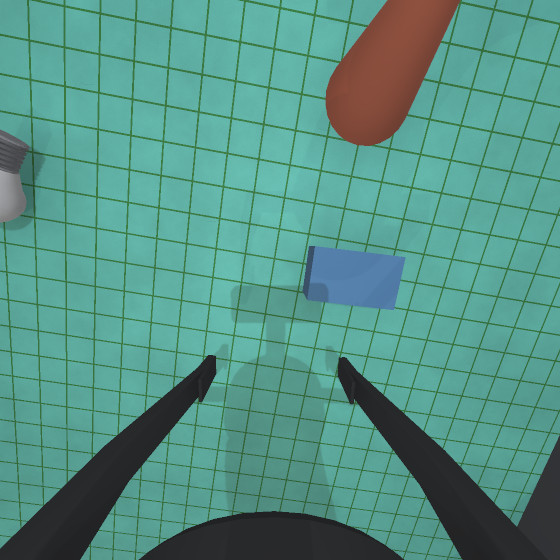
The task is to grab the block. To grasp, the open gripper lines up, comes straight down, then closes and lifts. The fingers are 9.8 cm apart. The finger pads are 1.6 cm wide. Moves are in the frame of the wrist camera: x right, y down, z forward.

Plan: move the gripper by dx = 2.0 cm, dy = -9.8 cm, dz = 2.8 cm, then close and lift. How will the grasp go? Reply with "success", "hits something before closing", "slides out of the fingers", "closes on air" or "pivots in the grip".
hits something before closing

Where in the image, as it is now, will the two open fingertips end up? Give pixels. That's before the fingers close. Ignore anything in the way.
(246, 248) and (350, 250)

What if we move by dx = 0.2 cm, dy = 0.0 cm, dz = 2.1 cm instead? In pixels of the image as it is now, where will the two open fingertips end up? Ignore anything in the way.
(225, 354) and (333, 356)

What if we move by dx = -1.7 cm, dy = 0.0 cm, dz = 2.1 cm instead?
(204, 354) and (312, 356)

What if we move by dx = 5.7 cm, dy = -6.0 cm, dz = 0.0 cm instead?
(287, 290) and (408, 292)

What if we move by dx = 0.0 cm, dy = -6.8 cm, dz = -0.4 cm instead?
(214, 280) and (339, 282)
